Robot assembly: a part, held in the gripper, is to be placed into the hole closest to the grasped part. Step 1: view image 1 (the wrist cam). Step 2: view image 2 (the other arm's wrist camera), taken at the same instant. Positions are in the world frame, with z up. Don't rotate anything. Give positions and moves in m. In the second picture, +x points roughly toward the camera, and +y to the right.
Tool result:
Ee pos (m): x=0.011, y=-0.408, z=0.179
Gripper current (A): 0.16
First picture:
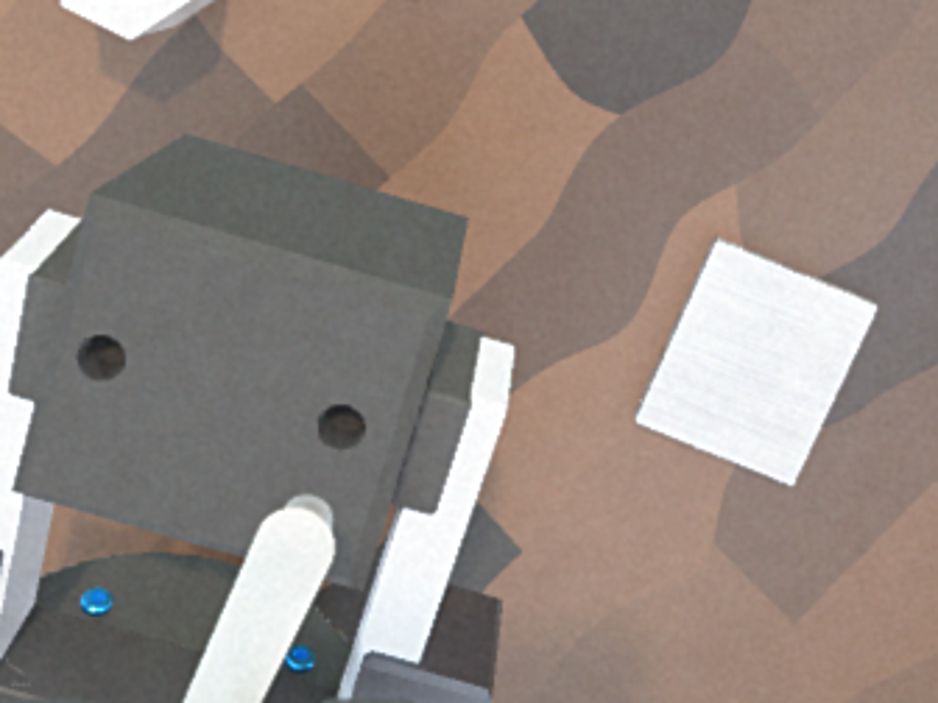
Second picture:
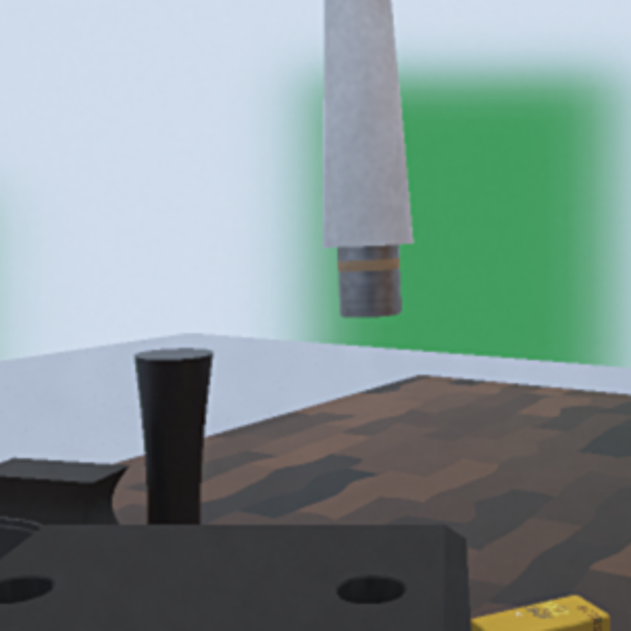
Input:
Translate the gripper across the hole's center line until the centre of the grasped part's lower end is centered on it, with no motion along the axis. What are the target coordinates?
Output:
x=0.011, y=-0.408, z=0.179
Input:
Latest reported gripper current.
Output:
0.16 A
